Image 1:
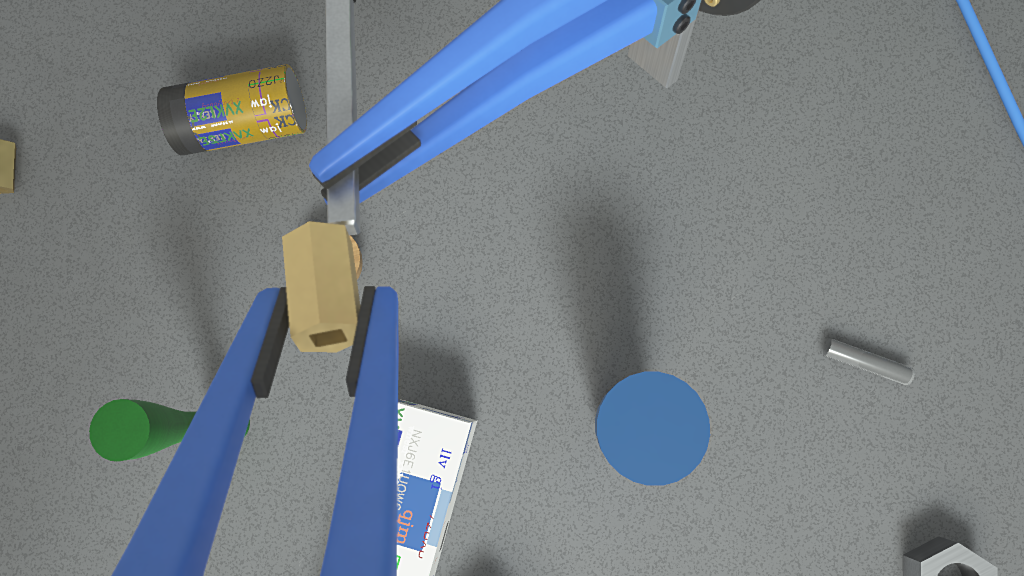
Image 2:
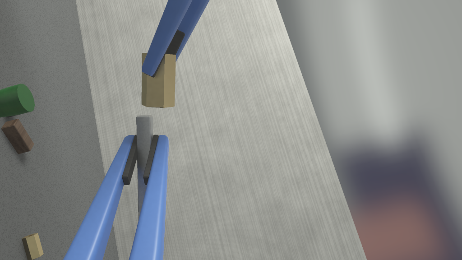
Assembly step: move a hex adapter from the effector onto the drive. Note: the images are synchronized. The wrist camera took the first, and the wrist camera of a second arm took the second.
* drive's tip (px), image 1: [344, 230]
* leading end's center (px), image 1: [317, 239]
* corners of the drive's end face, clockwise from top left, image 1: [330, 226], [353, 223], [358, 234], [335, 236]
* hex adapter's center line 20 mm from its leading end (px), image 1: [326, 320]
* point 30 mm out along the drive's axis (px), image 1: [346, 355]
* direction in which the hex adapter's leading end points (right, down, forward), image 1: [-0.20, -0.87, 0.44]
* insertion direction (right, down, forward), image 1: [-0.10, -0.91, 0.40]
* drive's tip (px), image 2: [144, 115]
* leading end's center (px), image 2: [157, 105]
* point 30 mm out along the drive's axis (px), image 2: [143, 48]
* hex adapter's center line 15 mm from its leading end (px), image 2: [158, 73]
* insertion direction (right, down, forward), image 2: [0.00, 1.00, 0.08]
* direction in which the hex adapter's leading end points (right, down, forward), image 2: [-0.06, 0.98, 0.18]
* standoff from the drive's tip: 4.3 mm
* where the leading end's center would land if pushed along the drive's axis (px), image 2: [158, 115]
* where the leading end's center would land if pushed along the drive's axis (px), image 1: [317, 221]

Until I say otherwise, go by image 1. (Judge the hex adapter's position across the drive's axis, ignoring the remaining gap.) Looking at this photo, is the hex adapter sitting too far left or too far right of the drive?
It's sitting too far left.

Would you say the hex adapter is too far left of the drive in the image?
Yes

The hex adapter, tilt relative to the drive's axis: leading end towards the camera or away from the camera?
away

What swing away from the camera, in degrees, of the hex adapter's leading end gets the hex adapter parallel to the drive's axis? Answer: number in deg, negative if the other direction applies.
-4

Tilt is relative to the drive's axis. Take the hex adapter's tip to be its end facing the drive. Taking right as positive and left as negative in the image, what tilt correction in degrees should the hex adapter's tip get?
5°

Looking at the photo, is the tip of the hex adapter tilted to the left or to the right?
To the left.

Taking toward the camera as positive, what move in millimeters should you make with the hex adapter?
-4.1 mm
